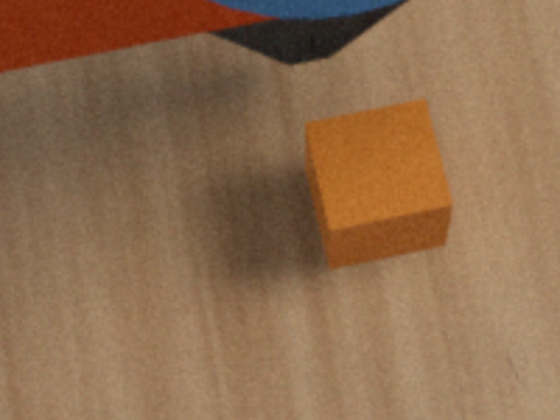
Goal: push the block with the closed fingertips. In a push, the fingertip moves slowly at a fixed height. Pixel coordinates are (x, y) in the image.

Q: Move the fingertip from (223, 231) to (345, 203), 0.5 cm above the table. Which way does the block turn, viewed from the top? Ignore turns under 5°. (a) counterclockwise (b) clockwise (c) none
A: c
